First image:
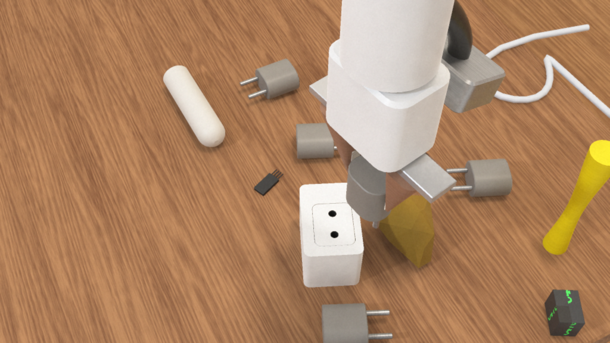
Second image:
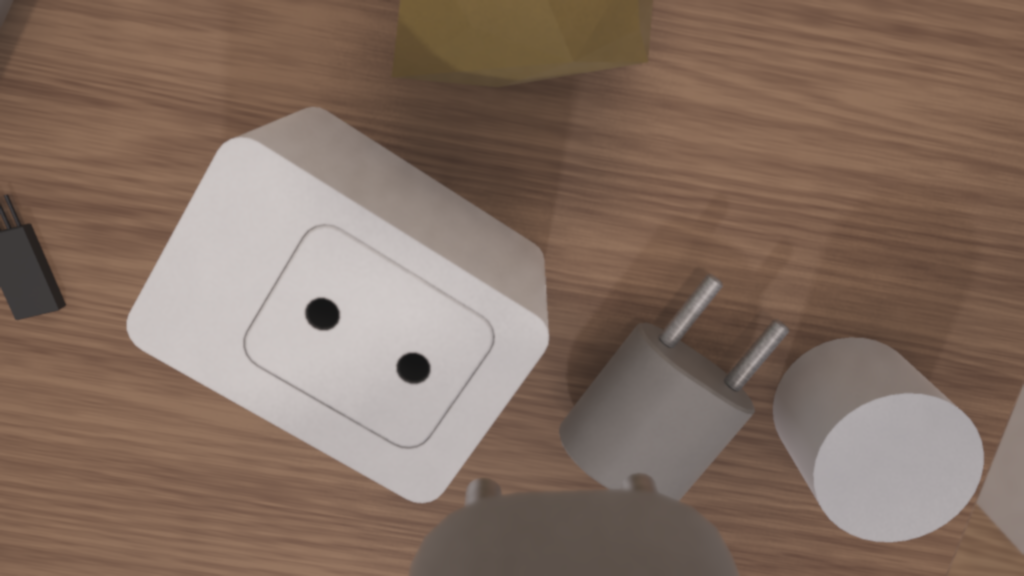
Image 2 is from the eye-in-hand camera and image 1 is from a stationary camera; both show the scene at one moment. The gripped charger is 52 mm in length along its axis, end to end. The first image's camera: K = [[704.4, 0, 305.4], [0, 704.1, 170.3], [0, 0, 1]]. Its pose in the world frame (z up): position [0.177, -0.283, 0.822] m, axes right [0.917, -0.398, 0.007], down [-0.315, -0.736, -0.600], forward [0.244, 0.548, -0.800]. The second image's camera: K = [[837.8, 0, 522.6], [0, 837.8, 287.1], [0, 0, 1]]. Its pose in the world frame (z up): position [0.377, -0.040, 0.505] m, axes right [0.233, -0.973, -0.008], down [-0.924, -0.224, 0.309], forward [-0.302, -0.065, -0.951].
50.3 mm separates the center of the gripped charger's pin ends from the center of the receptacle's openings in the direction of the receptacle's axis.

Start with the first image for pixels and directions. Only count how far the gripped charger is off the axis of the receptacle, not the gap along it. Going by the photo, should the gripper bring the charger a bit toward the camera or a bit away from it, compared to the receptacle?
A bit away from the camera, 23.4 mm.
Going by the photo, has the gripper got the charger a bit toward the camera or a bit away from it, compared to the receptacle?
A bit toward the camera, 23.4 mm.
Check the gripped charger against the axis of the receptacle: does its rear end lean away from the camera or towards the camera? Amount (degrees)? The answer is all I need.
towards, 1.6°
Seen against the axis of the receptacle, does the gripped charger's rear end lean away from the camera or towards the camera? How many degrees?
towards, 1.6°
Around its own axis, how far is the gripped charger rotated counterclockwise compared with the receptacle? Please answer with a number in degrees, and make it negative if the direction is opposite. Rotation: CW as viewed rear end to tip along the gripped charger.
34.9
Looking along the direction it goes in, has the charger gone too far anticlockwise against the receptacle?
Yes
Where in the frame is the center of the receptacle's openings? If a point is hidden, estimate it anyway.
(333, 224)
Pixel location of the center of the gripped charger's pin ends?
(366, 216)
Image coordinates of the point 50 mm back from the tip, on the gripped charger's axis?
(372, 175)
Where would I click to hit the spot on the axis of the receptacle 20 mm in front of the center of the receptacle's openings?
(334, 209)
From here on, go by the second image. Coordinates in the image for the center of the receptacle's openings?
(368, 341)
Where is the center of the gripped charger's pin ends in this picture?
(560, 488)
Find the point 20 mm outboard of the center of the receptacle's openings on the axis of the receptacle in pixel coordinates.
(345, 388)
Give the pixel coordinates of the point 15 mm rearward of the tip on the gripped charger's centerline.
(568, 566)
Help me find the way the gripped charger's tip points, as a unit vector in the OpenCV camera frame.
[-0.01, -0.33, 0.95]
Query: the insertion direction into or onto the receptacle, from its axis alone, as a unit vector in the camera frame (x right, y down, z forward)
[0.01, -0.31, 0.95]
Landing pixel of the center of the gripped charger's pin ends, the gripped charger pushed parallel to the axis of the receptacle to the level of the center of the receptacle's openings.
(551, 338)
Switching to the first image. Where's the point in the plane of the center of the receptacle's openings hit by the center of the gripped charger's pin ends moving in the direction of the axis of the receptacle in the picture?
(361, 253)
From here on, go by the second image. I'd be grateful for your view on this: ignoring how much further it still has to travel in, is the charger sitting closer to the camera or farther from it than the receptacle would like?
closer
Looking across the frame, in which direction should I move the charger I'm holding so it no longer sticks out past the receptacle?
To the left.
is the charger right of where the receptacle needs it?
yes
